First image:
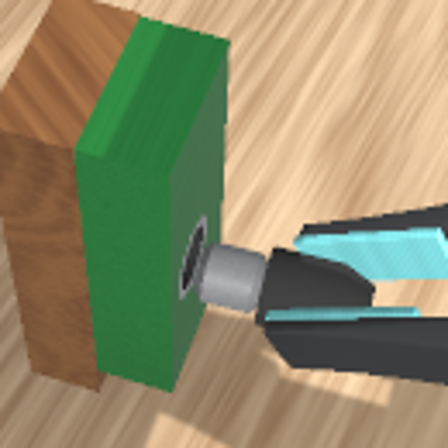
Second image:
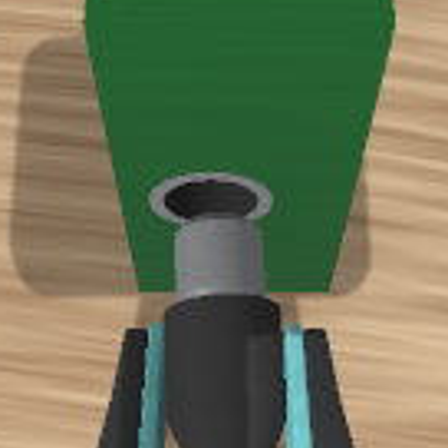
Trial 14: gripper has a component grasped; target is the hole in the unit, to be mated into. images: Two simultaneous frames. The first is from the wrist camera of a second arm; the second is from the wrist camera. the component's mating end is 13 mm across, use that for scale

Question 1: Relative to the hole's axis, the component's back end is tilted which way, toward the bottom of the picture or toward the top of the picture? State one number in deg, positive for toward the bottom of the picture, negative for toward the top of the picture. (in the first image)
-2

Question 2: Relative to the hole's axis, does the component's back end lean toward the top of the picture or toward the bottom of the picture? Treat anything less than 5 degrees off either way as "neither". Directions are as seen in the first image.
neither

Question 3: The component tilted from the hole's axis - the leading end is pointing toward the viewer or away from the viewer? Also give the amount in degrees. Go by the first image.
2 degrees toward

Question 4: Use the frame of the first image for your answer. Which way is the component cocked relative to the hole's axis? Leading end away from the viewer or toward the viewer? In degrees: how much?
2 degrees toward

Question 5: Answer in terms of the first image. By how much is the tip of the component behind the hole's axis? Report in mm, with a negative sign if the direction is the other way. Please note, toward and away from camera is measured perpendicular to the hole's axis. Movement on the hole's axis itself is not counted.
+4.8

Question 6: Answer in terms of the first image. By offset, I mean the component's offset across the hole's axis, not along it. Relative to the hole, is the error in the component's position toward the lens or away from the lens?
Away from the lens

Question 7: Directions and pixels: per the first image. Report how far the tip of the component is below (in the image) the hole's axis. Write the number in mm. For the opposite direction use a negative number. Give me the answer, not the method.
+2.0

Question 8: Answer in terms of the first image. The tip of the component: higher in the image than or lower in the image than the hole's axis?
Lower
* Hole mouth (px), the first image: x=192, y=257
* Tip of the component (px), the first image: x=199, y=269
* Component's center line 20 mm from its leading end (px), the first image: x=292, y=292
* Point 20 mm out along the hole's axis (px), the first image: x=286, y=284
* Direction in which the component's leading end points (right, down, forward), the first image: [-0.97, -0.24, 0.08]
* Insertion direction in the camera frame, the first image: [-0.95, -0.28, 0.13]
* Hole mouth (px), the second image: x=210, y=201
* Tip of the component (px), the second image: x=217, y=225
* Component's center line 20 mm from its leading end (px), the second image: x=224, y=354
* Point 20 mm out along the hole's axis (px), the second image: x=210, y=333
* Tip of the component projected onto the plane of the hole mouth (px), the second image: x=217, y=217
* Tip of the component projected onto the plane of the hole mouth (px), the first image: x=194, y=267

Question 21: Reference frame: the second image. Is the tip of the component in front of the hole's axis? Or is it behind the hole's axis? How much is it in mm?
5.1 mm behind

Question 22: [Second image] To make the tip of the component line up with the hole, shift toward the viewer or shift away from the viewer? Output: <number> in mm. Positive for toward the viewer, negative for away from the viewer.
+5.1

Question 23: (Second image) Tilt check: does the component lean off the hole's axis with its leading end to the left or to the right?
Left
